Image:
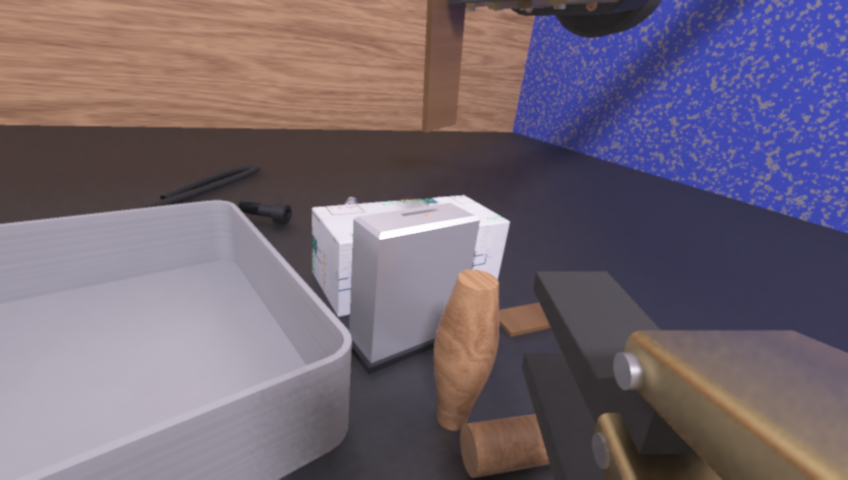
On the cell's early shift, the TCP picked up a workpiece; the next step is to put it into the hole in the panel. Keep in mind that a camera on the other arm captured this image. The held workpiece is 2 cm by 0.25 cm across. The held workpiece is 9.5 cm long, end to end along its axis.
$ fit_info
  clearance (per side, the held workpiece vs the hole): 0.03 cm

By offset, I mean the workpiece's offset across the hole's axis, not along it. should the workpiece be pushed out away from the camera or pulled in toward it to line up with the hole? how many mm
pulled in toward the camera, 3.0 mm
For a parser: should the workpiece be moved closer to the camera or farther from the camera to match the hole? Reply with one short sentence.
It should be moved closer to the camera.
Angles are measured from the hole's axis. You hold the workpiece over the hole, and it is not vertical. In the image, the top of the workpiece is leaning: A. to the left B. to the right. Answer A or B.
A
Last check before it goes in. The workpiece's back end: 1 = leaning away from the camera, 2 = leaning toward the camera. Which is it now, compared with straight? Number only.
2
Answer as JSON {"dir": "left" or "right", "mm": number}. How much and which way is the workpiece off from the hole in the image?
{"dir": "right", "mm": 3.7}
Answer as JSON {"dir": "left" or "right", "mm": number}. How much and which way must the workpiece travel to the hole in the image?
{"dir": "left", "mm": 3.7}
